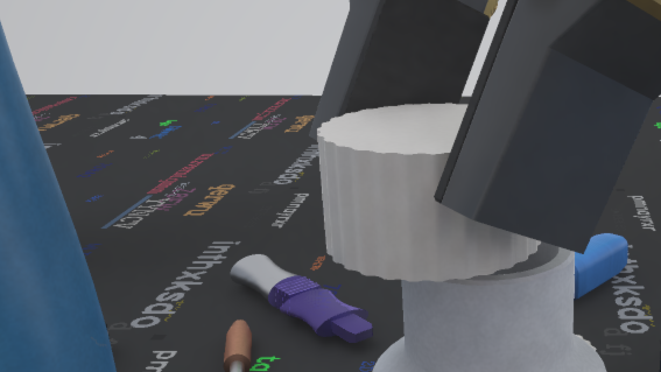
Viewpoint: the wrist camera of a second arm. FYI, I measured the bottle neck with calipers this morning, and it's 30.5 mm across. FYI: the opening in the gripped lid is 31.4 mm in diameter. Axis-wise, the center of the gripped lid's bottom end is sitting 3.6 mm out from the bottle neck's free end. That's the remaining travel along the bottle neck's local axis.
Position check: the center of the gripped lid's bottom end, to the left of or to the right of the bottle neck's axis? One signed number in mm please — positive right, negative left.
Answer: -9
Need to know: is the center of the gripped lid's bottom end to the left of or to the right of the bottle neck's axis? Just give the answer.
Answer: Left
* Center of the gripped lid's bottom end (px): (434, 239)
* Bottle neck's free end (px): (487, 247)
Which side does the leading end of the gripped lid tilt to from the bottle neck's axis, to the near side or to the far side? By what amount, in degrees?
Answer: 0.0 degrees
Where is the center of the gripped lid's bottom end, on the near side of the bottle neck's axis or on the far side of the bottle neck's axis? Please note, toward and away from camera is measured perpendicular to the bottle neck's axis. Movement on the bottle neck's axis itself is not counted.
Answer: Near side
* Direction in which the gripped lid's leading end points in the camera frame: [0.00, 0.94, 0.34]
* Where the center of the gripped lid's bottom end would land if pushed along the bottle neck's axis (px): (435, 259)
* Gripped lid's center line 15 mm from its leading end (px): (431, 152)
